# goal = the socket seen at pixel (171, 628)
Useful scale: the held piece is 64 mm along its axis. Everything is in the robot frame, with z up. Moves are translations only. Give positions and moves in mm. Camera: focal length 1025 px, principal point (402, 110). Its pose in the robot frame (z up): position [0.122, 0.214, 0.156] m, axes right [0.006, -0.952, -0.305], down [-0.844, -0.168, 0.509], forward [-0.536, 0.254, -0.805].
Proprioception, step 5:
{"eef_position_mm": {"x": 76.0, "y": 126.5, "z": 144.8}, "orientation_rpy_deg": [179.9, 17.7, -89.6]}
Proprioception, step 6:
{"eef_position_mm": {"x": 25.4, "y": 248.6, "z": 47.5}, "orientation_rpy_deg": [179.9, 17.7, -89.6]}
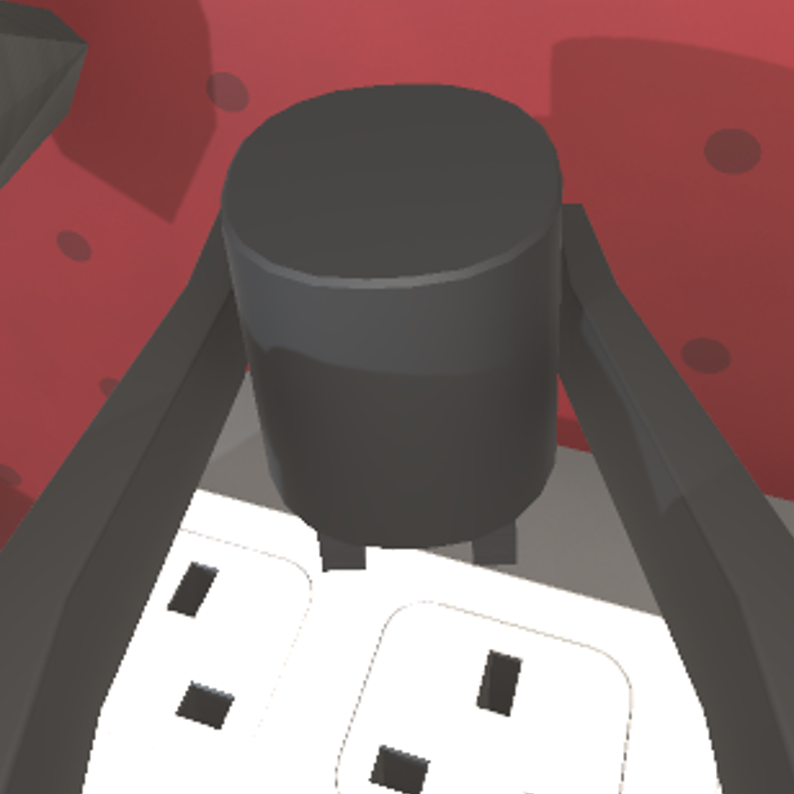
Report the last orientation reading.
[179.9, 17.7, -89.6]

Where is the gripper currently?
{"x": 25.4, "y": 248.6, "z": 47.5}

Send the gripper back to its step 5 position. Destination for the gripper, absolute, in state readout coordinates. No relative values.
{"x": 76.0, "y": 126.5, "z": 144.8}
